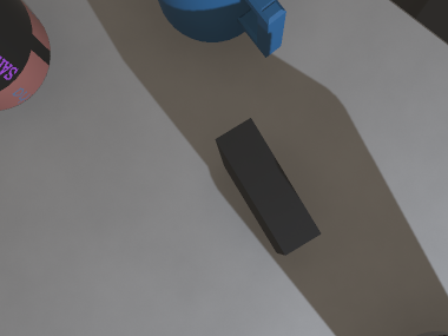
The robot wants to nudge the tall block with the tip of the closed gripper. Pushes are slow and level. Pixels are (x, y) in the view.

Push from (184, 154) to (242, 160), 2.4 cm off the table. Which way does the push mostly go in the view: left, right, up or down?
right

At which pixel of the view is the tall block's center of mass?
(265, 195)

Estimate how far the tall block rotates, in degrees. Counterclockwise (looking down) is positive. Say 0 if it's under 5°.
-19
